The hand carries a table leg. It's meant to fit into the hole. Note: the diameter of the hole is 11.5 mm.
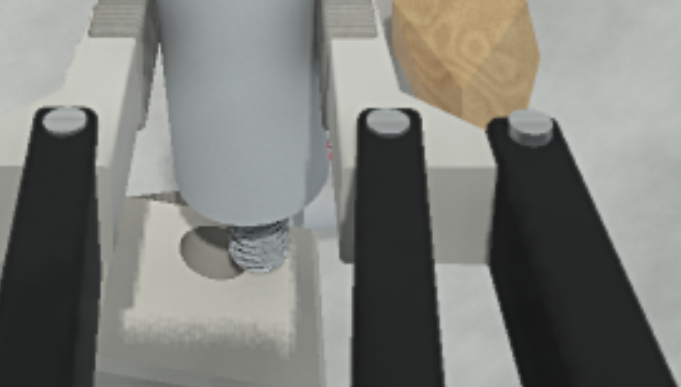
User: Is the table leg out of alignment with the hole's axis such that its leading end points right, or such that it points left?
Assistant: Right
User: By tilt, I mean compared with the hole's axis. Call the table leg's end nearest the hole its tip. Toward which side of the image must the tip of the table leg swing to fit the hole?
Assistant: Left
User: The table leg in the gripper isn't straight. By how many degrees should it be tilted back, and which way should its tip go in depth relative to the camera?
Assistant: 8.6°, tip toward the camera
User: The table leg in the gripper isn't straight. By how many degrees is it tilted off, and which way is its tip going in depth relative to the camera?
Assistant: 8.6°, tip away from the camera
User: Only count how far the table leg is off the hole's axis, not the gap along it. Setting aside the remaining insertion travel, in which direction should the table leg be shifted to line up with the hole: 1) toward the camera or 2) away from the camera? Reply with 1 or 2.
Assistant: 1
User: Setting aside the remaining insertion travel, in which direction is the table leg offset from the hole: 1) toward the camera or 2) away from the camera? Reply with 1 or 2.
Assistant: 2
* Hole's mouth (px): [214, 252]
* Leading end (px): [260, 248]
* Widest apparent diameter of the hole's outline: 72 px
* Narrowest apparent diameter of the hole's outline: 52 px
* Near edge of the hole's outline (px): [207, 277]
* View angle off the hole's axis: 47.6 deg
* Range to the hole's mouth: 19.9 cm
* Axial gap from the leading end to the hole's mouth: 1.5 mm
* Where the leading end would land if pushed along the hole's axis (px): [258, 255]
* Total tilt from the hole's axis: 17.5 deg
